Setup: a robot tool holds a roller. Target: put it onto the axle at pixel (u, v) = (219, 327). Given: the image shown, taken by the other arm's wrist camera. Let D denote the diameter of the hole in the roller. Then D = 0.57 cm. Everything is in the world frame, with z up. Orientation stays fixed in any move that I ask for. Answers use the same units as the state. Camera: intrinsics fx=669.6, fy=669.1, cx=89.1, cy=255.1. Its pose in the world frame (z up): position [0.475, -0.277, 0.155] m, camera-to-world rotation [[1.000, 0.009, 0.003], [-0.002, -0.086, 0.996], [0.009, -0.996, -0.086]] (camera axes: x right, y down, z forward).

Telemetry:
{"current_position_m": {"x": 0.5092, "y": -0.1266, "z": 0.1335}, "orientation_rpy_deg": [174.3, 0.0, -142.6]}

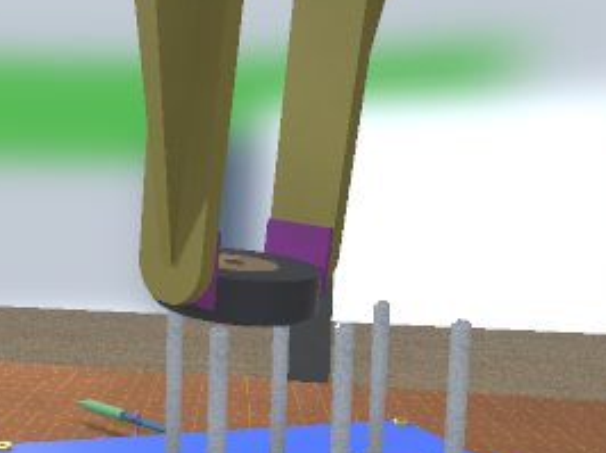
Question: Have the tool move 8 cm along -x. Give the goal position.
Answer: {"x": 0.4292, "y": -0.1266, "z": 0.1335}
